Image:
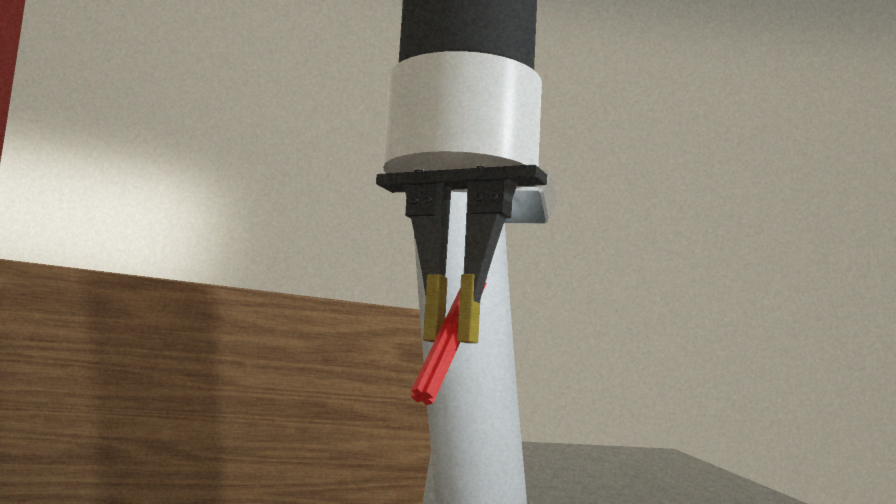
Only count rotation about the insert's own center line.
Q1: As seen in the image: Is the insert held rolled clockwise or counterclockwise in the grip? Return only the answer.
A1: counterclockwise

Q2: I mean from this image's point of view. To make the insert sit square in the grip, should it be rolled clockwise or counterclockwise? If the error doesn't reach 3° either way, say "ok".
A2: clockwise

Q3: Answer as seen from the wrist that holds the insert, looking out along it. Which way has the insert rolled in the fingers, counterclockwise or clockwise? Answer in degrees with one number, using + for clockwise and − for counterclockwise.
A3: 26
